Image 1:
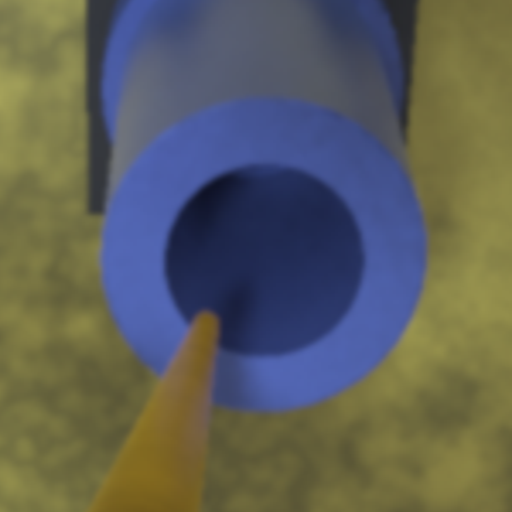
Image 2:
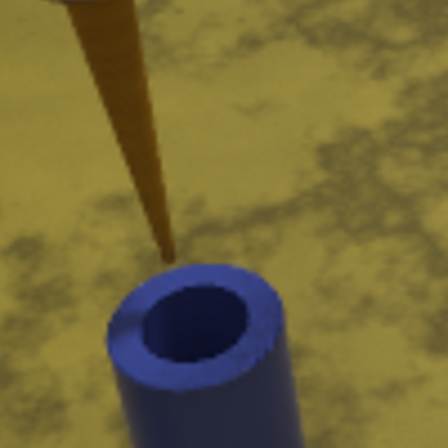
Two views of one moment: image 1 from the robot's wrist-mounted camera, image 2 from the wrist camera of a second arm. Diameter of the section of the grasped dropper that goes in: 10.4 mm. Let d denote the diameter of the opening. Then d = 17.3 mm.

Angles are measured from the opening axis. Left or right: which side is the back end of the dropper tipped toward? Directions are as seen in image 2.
Left

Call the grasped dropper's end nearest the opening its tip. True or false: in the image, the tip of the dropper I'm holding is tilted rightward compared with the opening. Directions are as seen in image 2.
True

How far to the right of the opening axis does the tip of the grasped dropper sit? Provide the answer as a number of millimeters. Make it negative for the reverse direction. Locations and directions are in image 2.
-2

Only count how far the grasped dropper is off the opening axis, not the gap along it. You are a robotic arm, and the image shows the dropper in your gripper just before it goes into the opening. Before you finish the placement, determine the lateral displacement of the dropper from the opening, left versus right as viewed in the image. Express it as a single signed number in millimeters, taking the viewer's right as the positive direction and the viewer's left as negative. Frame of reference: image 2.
-2 mm

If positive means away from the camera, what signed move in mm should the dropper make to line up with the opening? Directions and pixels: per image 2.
-5 mm

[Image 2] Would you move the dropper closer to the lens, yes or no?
Yes

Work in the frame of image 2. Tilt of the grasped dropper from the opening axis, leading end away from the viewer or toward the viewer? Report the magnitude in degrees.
Toward, 8°

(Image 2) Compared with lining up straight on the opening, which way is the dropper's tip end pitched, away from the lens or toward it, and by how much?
Toward the lens, 8°
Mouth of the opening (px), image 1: (264, 263)
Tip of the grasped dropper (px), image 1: (206, 324)
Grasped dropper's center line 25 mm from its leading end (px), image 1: (160, 469)
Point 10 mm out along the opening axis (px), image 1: (267, 307)
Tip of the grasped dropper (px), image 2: (170, 260)
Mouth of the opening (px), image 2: (195, 322)
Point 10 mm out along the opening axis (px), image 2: (185, 275)
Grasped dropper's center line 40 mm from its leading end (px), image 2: (109, 36)
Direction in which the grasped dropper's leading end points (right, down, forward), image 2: [0.14, 0.87, 0.47]
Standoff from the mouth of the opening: 10 mm
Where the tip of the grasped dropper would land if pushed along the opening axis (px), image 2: (179, 304)
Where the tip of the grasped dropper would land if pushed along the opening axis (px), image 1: (206, 281)
